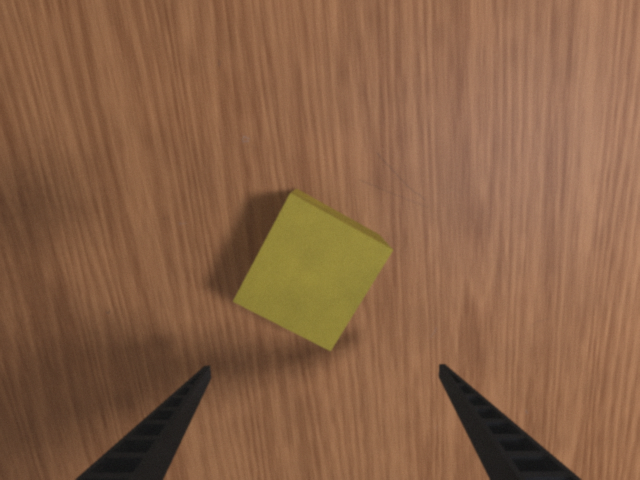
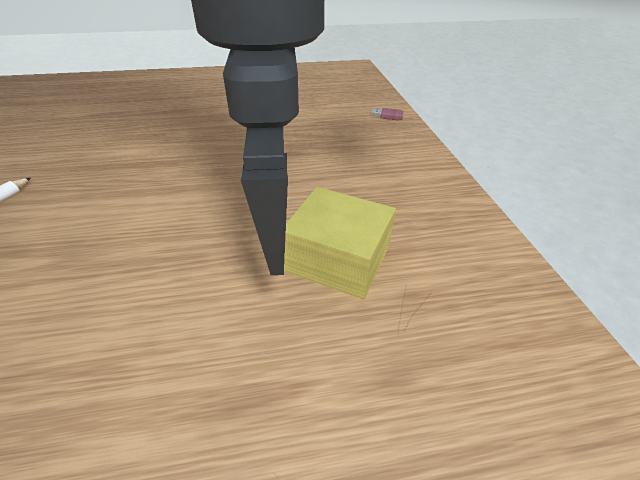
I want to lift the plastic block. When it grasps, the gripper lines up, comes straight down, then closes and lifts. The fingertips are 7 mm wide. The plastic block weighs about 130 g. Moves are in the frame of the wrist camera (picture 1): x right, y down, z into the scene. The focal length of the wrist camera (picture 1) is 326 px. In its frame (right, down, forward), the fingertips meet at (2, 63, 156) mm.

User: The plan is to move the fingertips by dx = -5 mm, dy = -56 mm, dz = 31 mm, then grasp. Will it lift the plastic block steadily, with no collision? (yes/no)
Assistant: yes

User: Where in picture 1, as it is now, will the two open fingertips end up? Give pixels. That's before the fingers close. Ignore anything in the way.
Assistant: (219, 253) and (409, 251)

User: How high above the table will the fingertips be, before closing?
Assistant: 13 mm

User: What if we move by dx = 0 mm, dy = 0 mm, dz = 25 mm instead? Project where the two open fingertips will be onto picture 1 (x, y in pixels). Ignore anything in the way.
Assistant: (225, 353) and (422, 352)

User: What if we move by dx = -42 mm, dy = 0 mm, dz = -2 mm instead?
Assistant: (120, 373) and (350, 371)

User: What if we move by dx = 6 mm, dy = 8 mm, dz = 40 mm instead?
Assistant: (243, 357) and (424, 356)

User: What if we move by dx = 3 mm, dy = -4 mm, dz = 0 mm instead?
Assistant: (216, 363) and (444, 362)
